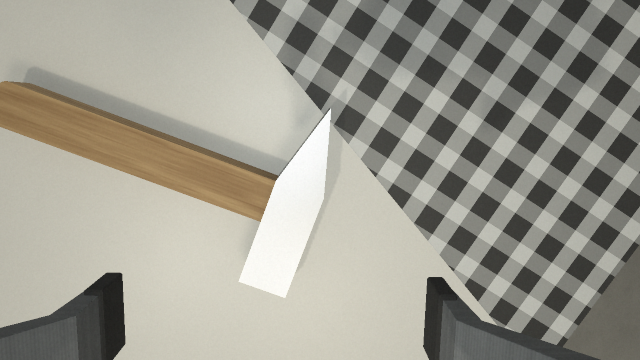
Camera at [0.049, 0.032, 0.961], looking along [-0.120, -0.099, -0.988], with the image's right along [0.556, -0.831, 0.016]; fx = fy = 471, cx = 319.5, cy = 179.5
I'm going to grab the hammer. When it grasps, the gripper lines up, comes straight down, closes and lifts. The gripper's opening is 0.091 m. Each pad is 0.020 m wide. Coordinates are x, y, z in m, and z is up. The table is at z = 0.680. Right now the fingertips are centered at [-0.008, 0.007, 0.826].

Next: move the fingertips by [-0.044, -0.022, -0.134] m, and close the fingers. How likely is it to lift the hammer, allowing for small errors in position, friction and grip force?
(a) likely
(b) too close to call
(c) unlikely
b

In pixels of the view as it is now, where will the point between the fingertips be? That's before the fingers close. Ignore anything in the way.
[282, 292]

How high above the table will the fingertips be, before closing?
0.012 m

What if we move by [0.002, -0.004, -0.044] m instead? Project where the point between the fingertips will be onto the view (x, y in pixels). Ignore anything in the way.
[295, 263]

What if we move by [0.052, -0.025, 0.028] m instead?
[475, 242]

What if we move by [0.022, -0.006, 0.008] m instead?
[334, 271]

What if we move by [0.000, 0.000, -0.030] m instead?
[281, 276]

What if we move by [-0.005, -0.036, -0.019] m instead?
[356, 351]
